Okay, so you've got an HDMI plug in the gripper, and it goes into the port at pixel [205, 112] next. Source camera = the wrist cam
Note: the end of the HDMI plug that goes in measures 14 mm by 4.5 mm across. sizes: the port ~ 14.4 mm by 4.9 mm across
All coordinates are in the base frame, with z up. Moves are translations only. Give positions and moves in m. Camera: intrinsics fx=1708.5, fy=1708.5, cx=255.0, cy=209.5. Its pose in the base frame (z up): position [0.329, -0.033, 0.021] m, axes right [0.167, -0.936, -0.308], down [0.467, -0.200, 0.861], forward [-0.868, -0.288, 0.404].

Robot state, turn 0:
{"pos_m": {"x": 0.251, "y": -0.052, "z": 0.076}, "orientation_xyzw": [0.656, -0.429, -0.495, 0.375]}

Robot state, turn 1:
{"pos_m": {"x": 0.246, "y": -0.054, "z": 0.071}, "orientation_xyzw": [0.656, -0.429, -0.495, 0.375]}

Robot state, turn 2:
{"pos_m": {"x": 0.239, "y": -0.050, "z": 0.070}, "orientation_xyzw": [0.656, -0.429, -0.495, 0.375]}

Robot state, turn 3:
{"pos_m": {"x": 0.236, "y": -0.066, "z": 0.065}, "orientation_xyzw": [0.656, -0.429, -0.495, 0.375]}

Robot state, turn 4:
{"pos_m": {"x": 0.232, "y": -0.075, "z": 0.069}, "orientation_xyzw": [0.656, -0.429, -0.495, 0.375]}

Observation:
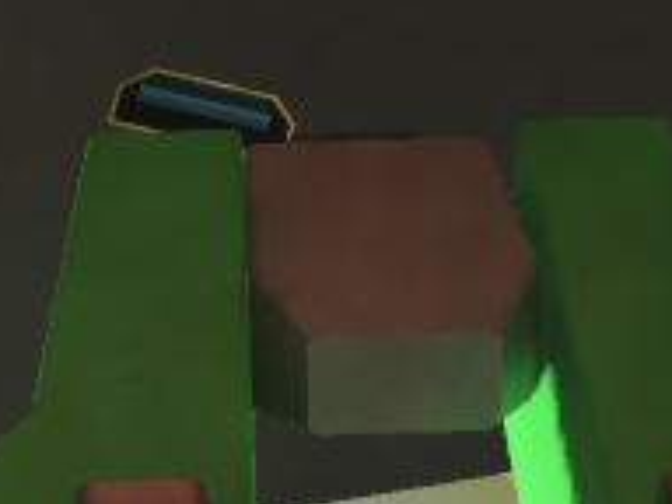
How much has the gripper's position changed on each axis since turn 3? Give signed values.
{"x": -0.004, "y": -0.009, "z": 0.004}
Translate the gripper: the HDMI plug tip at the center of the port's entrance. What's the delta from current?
{"x": -0.010, "y": 0.010, "z": 0.003}
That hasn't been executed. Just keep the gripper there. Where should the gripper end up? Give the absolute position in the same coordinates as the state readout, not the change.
{"x": 0.232, "y": -0.075, "z": 0.069}
